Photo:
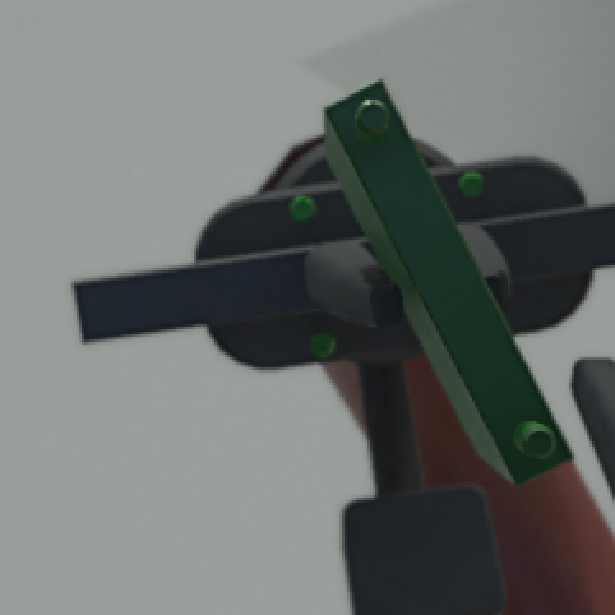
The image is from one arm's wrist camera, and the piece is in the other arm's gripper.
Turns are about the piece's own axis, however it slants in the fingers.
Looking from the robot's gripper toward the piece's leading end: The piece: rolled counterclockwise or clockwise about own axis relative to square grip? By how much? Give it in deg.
clockwise, 19°
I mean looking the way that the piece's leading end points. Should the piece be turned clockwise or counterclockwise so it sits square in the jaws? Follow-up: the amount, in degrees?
counterclockwise, 19°
